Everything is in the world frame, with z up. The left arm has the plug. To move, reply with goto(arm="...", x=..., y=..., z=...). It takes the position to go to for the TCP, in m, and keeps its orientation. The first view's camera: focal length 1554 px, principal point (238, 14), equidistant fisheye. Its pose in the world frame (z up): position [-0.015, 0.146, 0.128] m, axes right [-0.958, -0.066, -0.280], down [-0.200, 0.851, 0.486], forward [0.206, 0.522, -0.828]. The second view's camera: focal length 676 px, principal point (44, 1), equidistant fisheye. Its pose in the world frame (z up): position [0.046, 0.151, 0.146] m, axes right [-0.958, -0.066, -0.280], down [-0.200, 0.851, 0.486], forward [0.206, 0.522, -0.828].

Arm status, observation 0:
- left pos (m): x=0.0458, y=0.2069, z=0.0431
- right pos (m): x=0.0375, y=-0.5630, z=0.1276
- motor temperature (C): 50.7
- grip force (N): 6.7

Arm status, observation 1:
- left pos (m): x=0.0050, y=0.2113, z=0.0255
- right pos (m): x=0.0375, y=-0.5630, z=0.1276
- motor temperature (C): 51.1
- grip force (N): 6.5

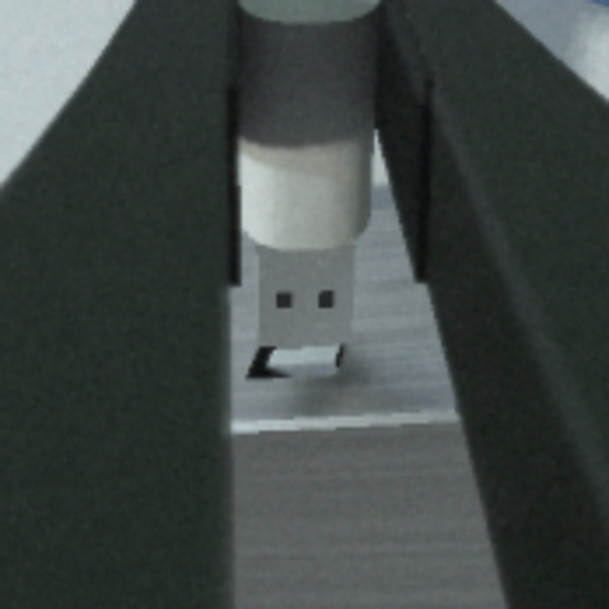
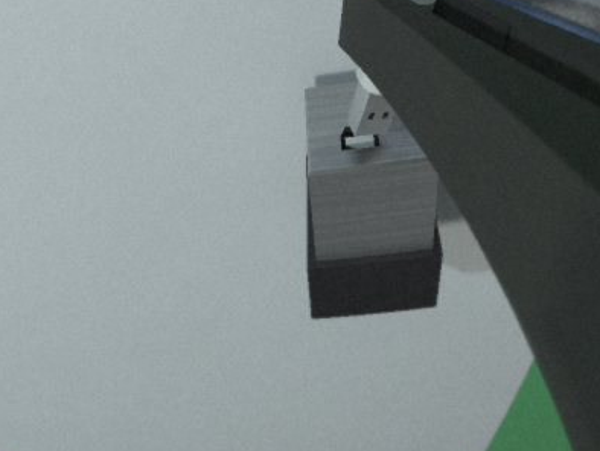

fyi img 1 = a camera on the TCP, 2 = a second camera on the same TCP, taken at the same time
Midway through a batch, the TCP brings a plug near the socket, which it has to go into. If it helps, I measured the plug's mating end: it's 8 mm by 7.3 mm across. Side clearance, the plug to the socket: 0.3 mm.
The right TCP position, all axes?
x=0.0375, y=-0.5630, z=0.1276
